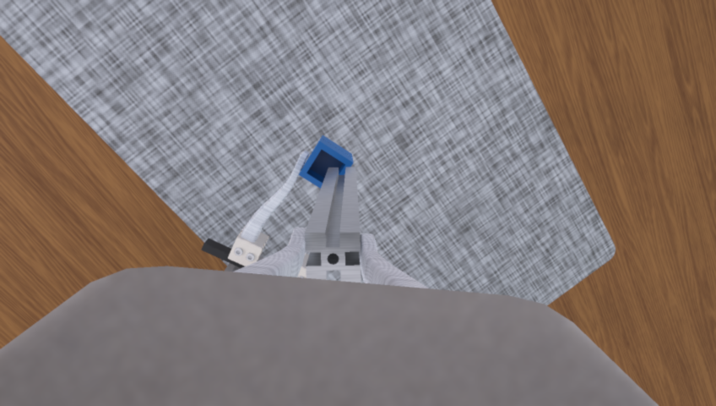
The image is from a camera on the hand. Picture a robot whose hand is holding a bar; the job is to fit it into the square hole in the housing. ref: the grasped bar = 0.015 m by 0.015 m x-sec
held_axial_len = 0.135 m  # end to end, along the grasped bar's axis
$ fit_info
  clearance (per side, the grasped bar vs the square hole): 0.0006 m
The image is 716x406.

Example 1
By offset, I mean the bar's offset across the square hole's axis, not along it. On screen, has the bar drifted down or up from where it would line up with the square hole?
Down
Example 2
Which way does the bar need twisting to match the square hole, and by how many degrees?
Clockwise, 34°
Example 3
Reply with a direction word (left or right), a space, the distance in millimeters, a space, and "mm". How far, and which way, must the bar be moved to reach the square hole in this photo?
left 9.3 mm
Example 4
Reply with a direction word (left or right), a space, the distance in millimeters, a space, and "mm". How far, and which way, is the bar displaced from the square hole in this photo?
right 9.3 mm
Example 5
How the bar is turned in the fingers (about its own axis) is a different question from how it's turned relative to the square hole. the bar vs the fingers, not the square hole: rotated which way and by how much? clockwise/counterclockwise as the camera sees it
counterclockwise, 7°
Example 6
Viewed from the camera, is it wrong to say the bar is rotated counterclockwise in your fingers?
No
